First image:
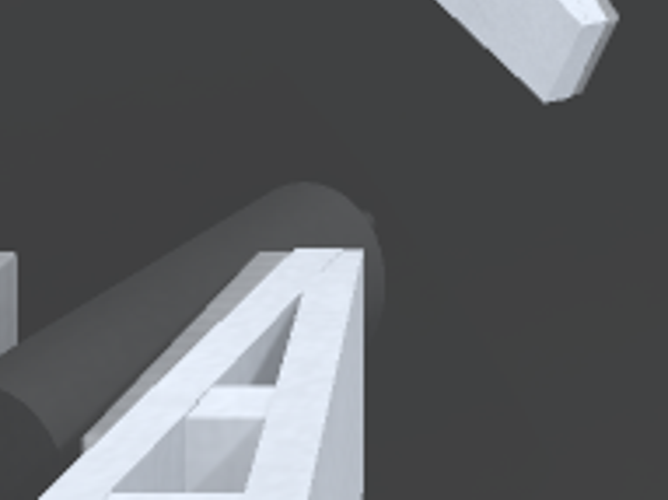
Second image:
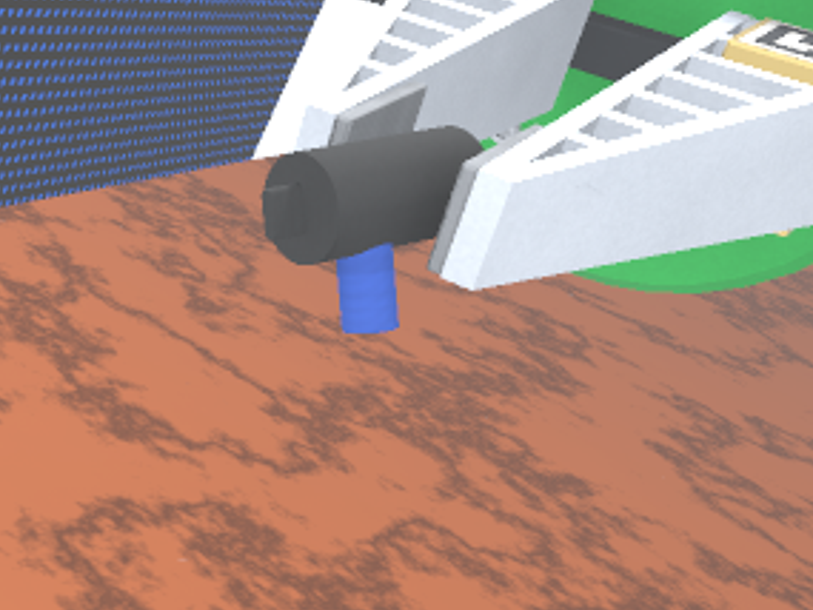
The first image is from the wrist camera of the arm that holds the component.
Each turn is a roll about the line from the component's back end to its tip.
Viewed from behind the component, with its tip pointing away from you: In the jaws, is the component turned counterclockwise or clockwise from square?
clockwise

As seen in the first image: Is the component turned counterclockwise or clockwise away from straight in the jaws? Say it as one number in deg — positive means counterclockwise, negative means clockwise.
-27

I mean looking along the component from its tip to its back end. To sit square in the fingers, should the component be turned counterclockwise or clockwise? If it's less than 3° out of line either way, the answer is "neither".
clockwise

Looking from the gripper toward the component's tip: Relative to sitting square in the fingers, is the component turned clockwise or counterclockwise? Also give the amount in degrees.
27° clockwise

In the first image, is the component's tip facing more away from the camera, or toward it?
away
